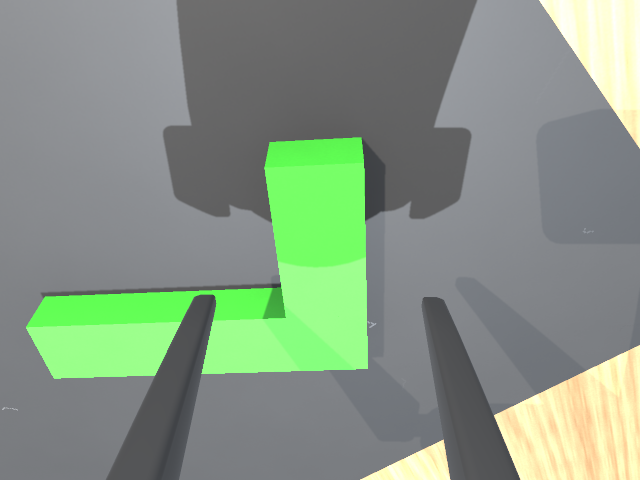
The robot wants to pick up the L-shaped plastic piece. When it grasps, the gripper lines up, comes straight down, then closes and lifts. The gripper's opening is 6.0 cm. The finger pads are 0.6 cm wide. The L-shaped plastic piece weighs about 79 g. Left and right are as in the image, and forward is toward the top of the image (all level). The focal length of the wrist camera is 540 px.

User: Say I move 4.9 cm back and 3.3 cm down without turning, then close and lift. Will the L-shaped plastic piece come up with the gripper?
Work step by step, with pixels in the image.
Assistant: Open fingertips: (243, 333) and (395, 335)
Their height above the table: 0.5 cm
Way in: a finger hits the L-shaped plastic piece at (227, 351).
Answer: No
